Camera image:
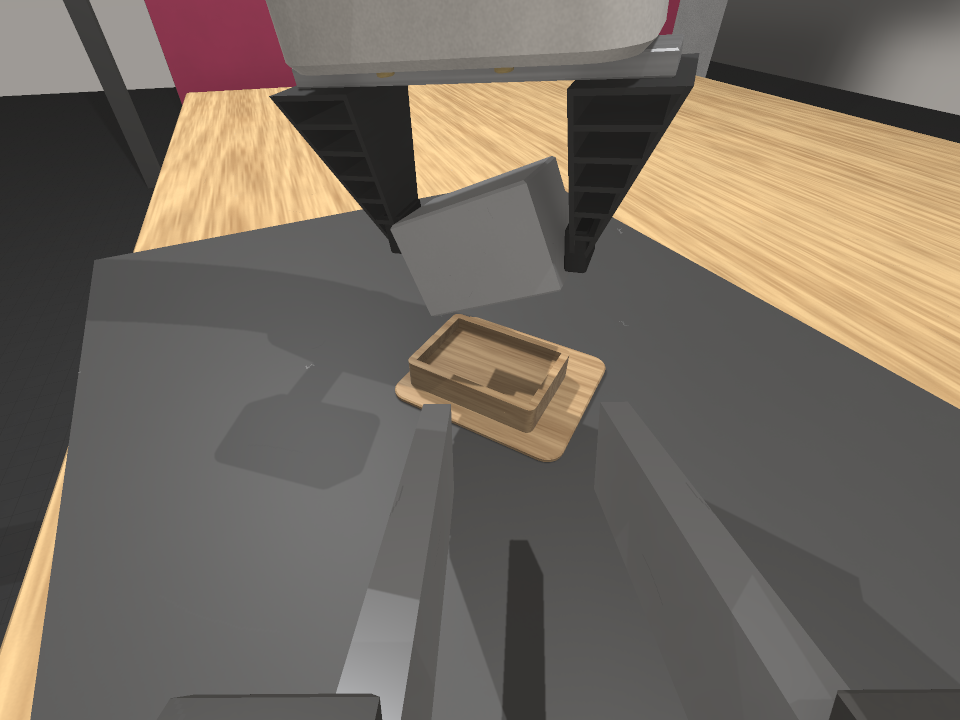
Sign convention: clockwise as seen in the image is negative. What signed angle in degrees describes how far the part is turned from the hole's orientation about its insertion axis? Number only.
8
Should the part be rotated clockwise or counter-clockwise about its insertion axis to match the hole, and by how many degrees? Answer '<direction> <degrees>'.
clockwise 8
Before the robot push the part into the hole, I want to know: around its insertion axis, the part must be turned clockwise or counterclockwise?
Clockwise
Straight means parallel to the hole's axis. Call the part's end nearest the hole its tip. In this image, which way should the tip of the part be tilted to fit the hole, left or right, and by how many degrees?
Left, 23 degrees
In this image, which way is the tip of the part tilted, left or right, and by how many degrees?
Right, 23 degrees
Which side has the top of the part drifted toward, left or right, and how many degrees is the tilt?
Left, 23°
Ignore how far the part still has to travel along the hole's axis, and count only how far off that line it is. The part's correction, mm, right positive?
-5.8 mm
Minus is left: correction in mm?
-5.8 mm
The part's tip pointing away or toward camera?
toward
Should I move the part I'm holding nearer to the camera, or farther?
I should move it farther.
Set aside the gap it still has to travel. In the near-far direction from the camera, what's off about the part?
It's too near the camera.
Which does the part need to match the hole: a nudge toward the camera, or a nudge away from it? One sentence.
It needs a nudge away from the camera.
